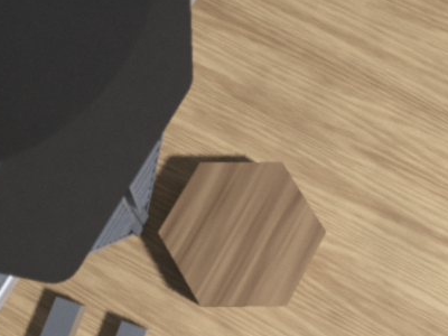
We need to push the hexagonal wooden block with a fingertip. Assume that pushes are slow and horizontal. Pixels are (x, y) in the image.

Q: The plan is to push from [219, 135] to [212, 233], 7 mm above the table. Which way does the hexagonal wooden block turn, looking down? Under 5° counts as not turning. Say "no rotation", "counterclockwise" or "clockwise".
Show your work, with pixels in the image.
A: In the image, it goes mostly down.
The center of mass is at [240, 236].
The push's line passes left of the center of mass.
Pushing down, left of the center of mass, turns it counterclockwise.
Answer: counterclockwise
